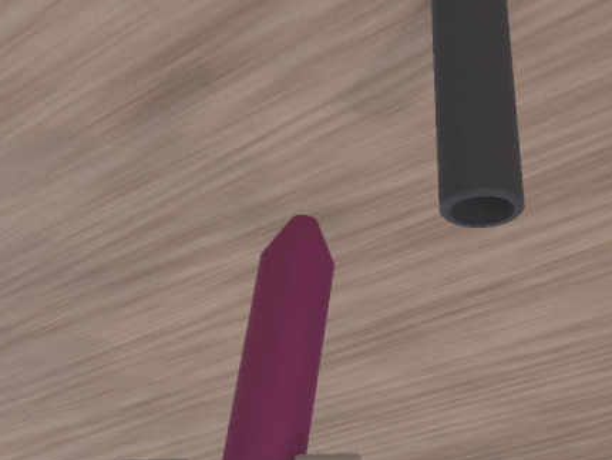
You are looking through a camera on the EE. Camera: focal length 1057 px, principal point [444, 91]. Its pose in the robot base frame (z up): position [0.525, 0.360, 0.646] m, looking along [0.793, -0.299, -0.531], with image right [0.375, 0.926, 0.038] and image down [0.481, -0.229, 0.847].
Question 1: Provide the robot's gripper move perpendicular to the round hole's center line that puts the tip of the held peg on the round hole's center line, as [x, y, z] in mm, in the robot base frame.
[27.0, 12.3, 0.0]

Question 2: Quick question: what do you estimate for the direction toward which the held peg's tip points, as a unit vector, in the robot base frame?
[0.02, 0.13, -0.99]

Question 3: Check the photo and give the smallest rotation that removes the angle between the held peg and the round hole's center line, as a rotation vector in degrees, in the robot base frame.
[-7, 1, 0]

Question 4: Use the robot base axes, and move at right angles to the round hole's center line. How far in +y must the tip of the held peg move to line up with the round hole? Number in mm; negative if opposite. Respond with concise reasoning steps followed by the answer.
Move right ≈ 22.0 mm, along [0.40, 0.92, 0.00]
Move away from the camera ≈ 19.9 mm, along [0.92, -0.40, 0.00]
y: 22.0 × 0.92 + 19.9 × -0.4 = 12.3 mm
Final answer: +12.3

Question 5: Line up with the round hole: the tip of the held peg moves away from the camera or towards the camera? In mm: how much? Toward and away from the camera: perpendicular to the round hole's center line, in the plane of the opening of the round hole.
Away, 19.9 mm

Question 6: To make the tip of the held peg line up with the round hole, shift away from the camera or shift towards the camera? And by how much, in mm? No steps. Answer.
Away, 19.9 mm

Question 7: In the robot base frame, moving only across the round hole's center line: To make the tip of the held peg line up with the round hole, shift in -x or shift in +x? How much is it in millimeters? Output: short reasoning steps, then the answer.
Move right ≈ 22.0 mm, along [0.40, 0.92, 0.00]
Move away from the camera ≈ 19.9 mm, along [0.92, -0.40, 0.00]
x: 22.0 × 0.4 + 19.9 × 0.92 = 27.1 mm
Final answer: +x, 27.1 mm

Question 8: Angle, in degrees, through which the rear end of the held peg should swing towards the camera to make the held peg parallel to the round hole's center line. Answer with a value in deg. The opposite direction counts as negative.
+2

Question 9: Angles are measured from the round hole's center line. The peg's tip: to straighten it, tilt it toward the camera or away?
Away, by 2°.

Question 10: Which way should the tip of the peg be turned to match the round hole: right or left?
Left

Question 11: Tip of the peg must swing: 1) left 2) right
1
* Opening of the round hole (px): [482, 211]
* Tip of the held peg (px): [304, 219]
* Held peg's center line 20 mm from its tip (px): [274, 396]
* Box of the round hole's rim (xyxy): [449, 196, 514, 224]
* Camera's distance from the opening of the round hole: 14.5 cm
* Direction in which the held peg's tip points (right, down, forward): [0.09, -0.86, 0.50]
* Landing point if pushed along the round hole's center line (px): [307, 142]
